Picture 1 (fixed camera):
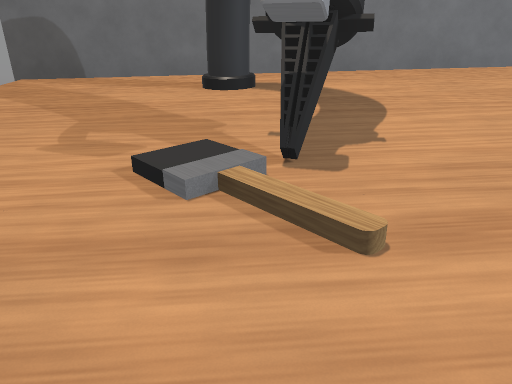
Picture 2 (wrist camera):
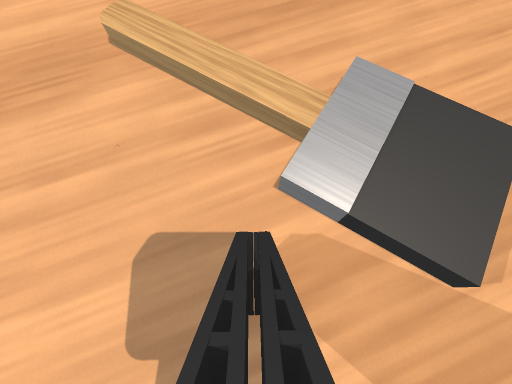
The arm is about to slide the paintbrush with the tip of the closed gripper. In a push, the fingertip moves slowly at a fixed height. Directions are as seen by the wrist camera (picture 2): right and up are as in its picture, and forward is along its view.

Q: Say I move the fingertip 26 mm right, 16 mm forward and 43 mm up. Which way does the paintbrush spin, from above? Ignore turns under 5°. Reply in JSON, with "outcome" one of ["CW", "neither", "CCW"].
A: {"outcome": "neither"}

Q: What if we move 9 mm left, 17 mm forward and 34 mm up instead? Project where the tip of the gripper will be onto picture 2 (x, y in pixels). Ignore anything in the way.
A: (231, 159)
